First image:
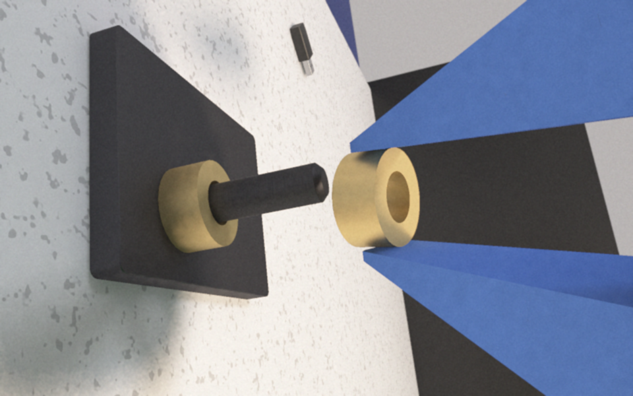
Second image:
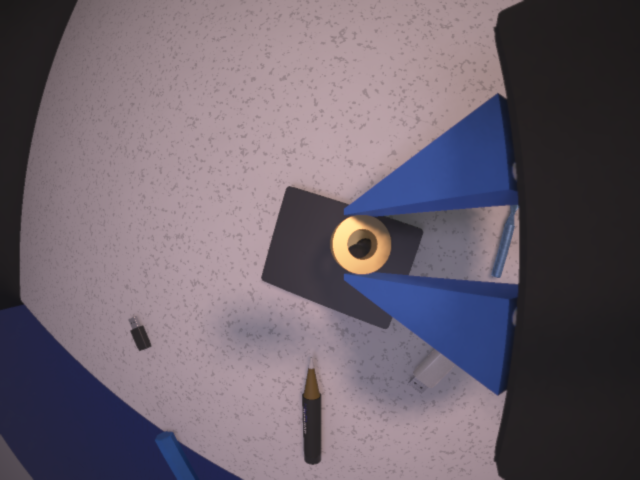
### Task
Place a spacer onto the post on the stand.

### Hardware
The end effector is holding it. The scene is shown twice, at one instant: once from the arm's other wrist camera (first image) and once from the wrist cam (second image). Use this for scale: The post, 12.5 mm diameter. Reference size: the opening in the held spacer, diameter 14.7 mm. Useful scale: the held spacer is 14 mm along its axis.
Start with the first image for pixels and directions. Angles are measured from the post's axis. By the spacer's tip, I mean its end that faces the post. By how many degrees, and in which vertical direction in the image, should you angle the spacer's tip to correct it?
5.5° down
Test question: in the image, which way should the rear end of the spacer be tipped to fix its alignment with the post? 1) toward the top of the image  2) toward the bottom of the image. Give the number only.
1
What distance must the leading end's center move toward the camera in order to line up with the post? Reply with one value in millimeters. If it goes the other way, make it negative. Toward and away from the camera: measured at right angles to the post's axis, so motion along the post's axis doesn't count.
-2.4
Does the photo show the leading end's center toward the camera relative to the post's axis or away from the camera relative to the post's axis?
toward
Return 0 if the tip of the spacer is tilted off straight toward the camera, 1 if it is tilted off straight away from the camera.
1
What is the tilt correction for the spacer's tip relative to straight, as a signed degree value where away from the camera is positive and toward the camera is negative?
-20.1°
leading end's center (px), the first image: (357, 199)
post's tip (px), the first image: (325, 181)
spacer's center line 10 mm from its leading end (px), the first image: (387, 197)
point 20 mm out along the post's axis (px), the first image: (389, 168)
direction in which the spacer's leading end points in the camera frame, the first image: [-0.82, 0.06, 0.57]
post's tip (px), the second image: (355, 256)
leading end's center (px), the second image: (357, 244)
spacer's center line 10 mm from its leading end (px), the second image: (361, 244)
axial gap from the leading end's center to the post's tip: 9.1 mm
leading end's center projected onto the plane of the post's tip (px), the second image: (360, 242)
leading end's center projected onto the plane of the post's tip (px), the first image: (327, 205)
